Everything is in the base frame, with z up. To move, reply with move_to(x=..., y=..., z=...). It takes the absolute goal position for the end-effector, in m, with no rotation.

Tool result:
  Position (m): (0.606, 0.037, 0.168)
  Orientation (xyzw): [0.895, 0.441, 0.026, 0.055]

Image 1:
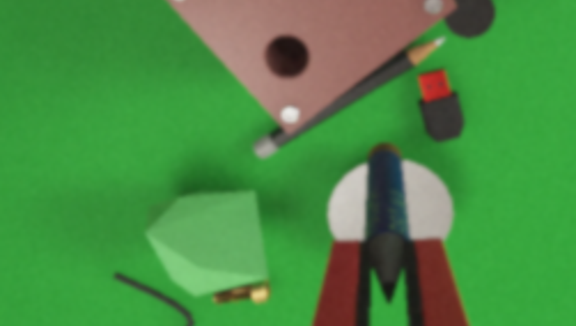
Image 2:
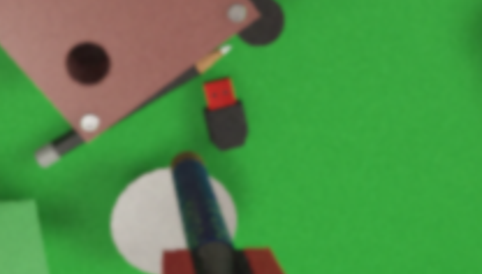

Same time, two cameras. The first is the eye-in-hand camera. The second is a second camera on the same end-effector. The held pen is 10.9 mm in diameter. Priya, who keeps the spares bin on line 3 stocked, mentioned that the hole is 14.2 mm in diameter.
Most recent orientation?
[0.895, 0.441, 0.026, 0.055]

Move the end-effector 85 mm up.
move_to(x=0.606, y=0.037, z=0.253)
